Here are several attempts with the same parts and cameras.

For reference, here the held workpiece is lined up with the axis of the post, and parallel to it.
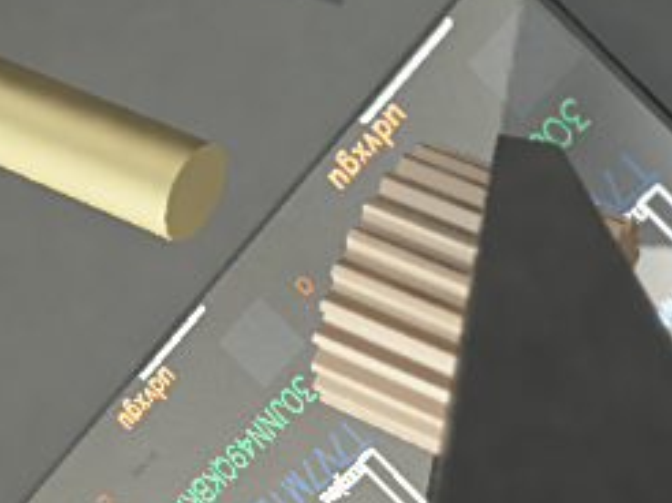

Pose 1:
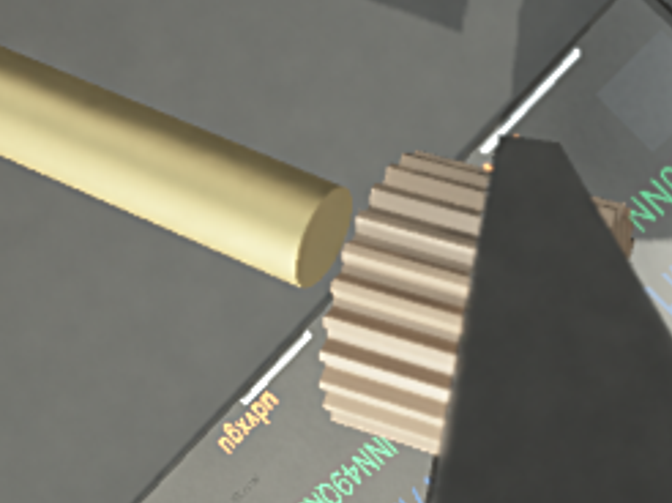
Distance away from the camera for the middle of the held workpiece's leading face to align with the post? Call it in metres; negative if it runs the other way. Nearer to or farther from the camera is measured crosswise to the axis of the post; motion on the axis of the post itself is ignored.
-0.001

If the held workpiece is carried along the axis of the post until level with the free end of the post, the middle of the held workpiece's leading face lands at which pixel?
(321,259)

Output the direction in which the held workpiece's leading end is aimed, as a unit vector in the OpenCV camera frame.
[-0.93, -0.23, 0.29]

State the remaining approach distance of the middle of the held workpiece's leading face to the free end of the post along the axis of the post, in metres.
0.006 m

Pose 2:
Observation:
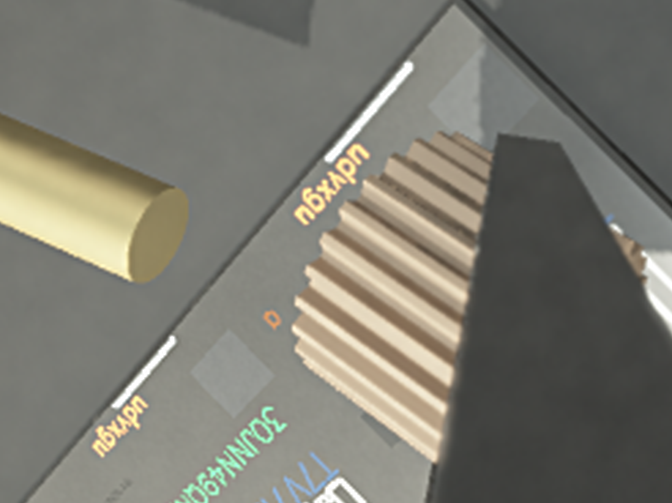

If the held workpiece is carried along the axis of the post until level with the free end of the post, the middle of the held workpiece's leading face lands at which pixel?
(181,164)

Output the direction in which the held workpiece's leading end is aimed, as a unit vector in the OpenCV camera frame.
[-0.77, -0.46, 0.44]

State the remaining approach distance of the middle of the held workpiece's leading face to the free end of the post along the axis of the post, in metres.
0.021 m

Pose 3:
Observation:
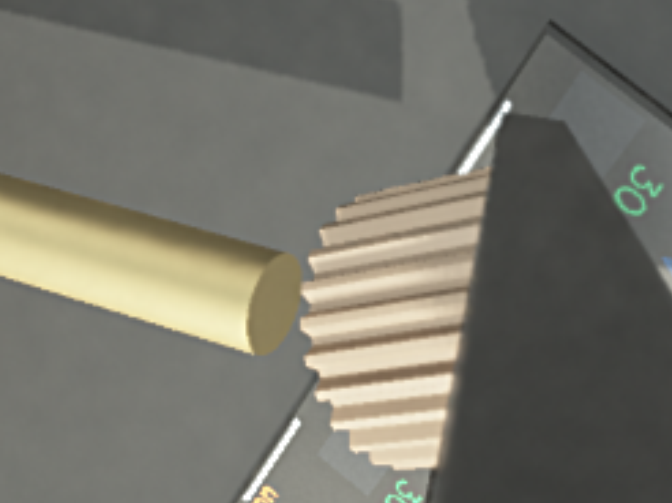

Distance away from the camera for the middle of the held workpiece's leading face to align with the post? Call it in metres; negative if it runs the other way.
-0.001

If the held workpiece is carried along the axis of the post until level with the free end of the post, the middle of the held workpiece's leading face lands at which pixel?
(284,296)

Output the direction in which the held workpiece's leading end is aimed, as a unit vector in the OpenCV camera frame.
[-0.82, 0.20, 0.53]

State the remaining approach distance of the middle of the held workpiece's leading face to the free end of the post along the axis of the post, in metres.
0.011 m

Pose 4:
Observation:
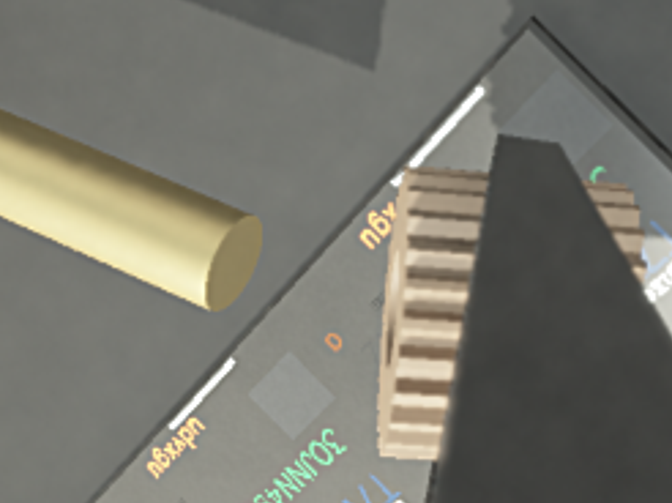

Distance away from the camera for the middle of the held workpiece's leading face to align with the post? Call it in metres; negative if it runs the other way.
0.007

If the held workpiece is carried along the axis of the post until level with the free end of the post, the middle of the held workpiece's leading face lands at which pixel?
(210,230)

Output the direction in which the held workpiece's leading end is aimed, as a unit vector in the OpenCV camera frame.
[-0.99, -0.09, -0.13]

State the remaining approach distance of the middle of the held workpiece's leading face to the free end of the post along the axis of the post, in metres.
0.018 m

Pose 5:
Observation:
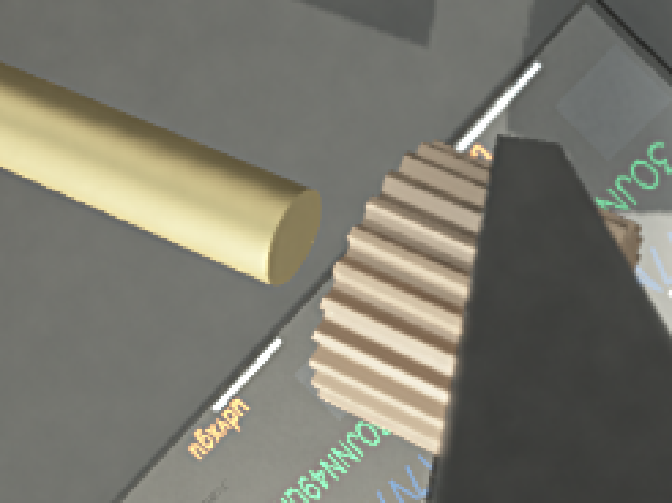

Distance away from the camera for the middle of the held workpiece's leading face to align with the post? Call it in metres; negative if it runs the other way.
0.005

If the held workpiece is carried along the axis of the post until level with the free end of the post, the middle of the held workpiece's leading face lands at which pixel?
(277,224)

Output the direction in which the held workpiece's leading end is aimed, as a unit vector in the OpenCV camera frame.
[-0.89, -0.36, 0.29]

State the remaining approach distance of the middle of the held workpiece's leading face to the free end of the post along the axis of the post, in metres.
0.011 m

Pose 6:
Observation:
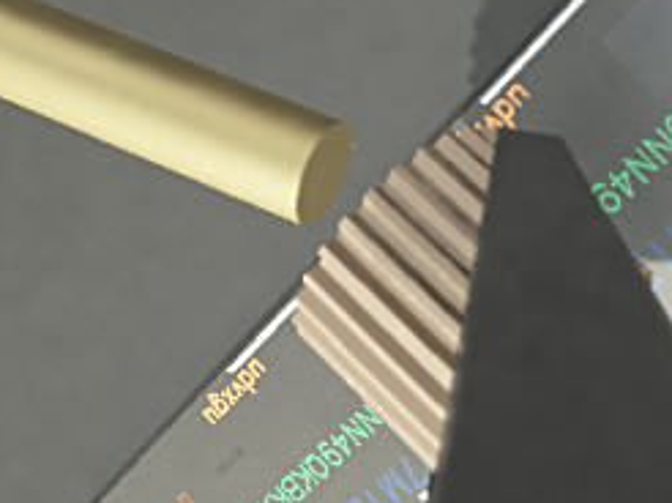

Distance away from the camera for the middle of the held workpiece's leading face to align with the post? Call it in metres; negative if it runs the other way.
-0.005

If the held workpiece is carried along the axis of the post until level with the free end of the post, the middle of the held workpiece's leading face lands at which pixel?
(334,205)

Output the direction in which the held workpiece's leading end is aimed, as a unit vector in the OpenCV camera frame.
[-0.71, -0.62, 0.34]

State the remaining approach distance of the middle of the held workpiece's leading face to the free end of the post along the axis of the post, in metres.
0.006 m

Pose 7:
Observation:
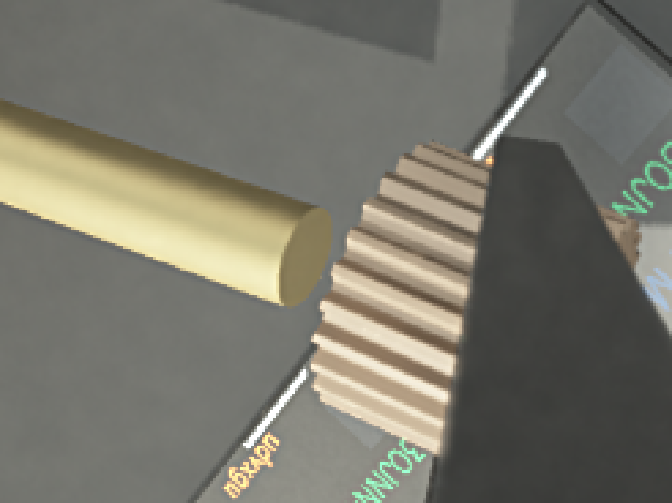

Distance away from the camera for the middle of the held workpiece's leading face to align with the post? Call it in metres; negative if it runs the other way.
0.003

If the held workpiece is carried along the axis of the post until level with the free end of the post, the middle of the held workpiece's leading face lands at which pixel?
(295,241)

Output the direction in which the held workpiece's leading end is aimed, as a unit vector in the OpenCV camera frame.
[-0.89, -0.33, 0.30]

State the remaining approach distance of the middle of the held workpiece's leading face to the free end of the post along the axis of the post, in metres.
0.009 m
